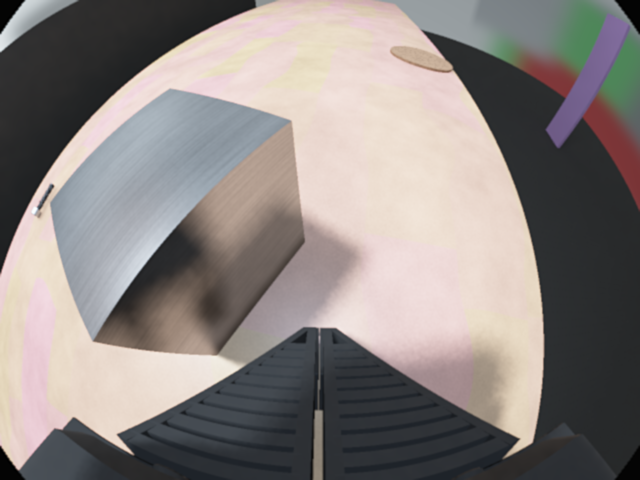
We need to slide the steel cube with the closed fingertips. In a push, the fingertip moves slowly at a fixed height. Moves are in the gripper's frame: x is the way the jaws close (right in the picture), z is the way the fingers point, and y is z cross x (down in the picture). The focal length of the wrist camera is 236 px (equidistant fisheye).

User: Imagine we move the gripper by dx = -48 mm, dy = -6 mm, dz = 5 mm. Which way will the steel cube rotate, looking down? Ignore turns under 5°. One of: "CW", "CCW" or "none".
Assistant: CW
